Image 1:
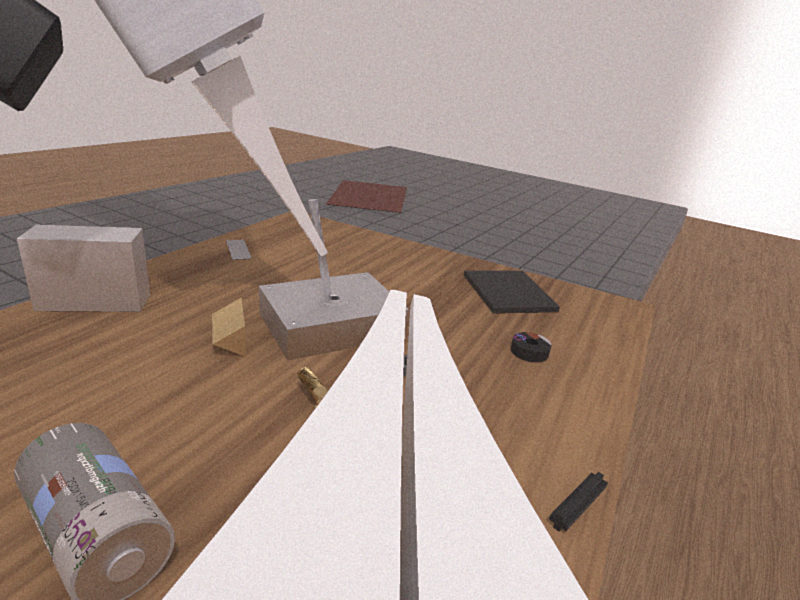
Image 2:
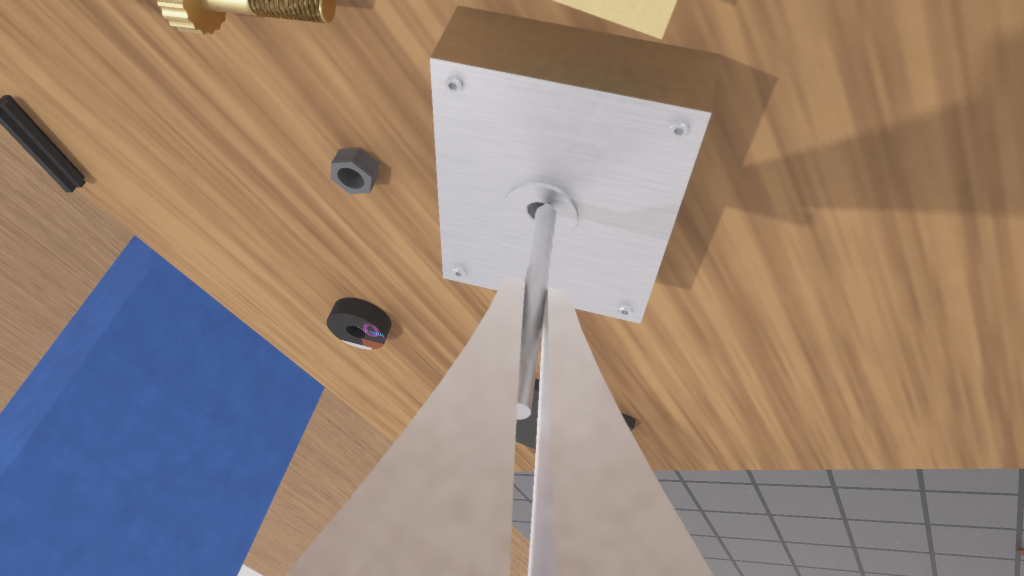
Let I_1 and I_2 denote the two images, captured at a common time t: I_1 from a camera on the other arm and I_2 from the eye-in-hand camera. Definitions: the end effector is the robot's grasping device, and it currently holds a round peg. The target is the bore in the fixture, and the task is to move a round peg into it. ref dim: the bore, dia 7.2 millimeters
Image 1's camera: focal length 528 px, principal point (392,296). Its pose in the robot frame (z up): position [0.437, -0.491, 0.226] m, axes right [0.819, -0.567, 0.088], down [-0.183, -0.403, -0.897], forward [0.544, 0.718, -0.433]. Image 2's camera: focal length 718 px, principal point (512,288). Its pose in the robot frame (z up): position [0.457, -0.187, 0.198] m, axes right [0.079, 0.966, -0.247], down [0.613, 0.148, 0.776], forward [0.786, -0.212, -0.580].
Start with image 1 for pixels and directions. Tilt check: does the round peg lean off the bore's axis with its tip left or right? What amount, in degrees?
Right, 11°

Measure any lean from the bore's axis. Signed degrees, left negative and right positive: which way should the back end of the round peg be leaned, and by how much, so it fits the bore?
+11°

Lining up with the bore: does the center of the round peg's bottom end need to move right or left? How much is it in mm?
Right, 3.9 mm

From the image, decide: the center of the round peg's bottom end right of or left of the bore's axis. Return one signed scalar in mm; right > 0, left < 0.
-3.9

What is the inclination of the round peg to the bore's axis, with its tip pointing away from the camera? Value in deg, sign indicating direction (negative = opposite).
-3

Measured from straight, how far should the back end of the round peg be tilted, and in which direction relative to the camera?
3°, toward the camera

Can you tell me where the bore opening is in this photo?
(334,297)

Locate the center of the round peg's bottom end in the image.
(328,296)

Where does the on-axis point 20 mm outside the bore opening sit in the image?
(335,269)

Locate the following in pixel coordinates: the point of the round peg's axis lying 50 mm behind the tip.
(316,222)

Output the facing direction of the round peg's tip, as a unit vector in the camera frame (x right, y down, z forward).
[0.10, 0.91, 0.41]

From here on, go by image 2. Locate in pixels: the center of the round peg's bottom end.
(547,205)

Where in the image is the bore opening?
(540,213)

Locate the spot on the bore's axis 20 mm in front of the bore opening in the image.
(521,271)

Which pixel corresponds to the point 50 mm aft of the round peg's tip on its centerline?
(525,354)

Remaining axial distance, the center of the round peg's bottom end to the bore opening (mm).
0.3 mm

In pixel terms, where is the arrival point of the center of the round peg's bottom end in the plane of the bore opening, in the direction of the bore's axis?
(547,205)

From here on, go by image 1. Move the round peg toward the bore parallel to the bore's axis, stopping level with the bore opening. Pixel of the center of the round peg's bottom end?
(328,297)

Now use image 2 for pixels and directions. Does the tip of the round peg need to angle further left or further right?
Further right
